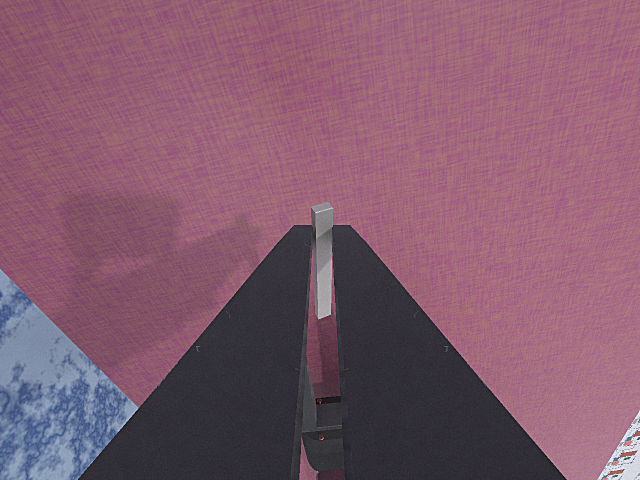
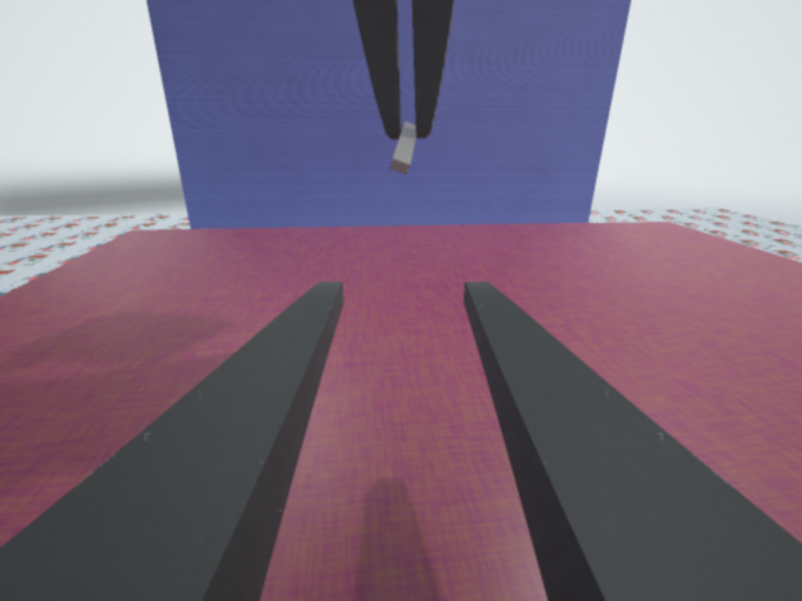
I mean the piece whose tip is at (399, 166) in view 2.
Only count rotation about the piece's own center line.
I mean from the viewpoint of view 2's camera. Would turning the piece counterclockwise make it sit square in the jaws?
Yes
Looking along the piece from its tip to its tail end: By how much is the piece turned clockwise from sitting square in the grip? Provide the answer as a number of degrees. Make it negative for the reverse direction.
24
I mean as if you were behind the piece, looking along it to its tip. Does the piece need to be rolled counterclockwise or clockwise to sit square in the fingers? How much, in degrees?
Clockwise, 24 degrees
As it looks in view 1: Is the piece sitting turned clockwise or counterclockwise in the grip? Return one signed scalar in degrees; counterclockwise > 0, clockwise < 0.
24
